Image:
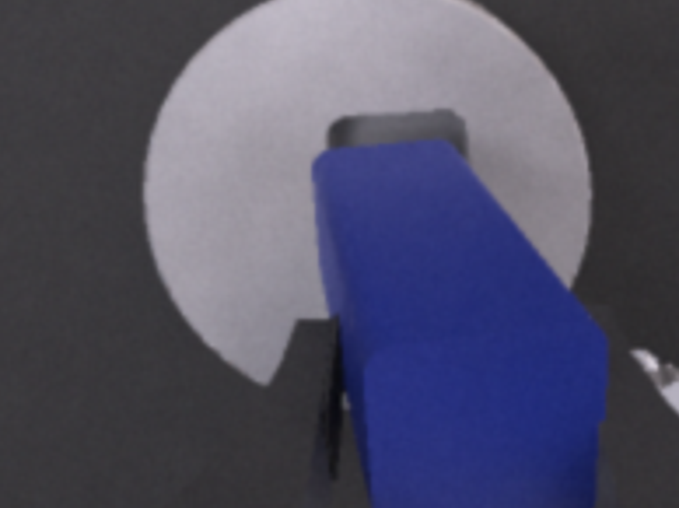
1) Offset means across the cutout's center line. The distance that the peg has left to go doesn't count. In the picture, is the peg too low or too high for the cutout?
It's too low in the picture.
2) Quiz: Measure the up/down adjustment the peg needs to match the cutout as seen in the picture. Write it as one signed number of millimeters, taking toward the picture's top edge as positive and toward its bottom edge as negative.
+2 mm
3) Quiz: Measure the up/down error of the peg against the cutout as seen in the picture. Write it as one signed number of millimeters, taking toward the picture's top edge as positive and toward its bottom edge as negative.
-2 mm
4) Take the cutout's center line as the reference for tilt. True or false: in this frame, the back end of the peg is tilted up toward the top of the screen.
False
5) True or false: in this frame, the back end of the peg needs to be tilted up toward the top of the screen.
True
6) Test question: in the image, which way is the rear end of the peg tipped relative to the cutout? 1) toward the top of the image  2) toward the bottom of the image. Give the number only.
2
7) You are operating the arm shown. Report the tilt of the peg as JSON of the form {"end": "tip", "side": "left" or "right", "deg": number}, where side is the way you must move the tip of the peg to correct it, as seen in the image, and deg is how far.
{"end": "tip", "side": "right", "deg": 9}
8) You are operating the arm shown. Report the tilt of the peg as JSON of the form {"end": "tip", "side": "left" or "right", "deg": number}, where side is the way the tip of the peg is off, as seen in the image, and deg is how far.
{"end": "tip", "side": "left", "deg": 9}
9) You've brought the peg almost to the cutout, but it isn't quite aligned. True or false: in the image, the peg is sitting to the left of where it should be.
True
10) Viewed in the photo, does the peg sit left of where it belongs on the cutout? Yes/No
Yes
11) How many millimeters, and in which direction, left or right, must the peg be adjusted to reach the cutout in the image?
2 mm, right
